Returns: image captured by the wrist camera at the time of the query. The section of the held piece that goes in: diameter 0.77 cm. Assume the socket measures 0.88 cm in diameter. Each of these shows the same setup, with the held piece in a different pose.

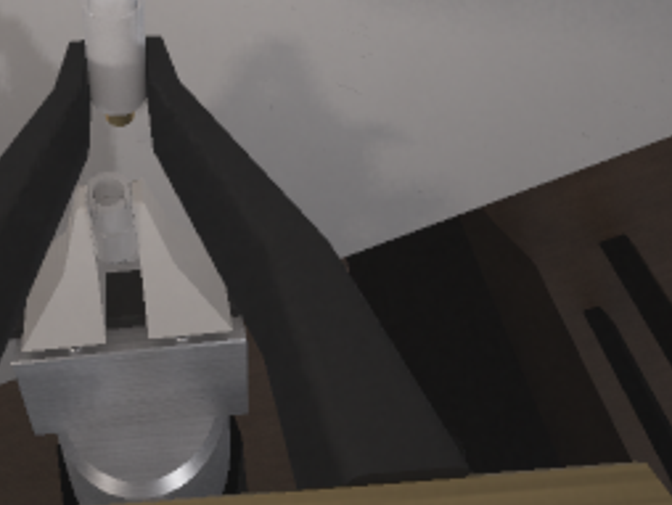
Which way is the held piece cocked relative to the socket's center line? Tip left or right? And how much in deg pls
left, 2 degrees
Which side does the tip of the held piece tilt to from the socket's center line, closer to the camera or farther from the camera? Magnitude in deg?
farther, 2 degrees
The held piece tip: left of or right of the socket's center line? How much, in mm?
right, 6.1 mm
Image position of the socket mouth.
(108, 191)

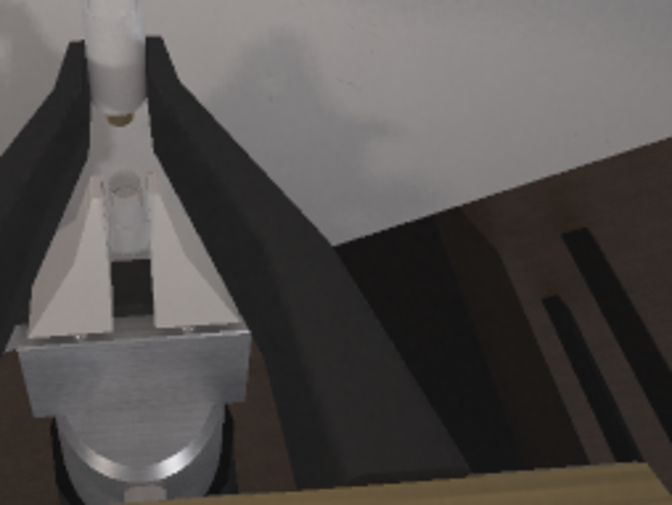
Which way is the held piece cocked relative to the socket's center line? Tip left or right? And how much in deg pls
0 degrees
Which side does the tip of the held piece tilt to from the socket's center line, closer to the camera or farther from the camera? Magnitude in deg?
0 degrees
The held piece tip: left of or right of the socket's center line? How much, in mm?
0.0 mm
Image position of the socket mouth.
(124, 183)
